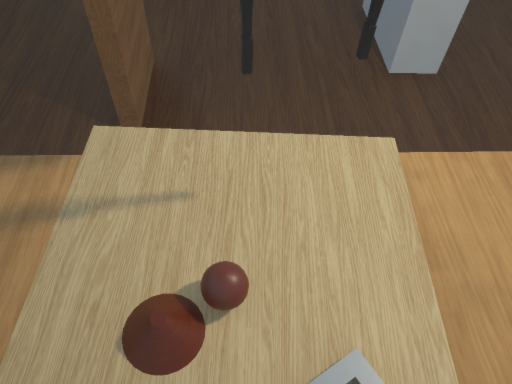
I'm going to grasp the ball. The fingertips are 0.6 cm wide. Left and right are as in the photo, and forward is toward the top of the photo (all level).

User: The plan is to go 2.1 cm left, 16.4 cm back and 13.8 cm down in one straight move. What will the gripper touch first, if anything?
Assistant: Nothing
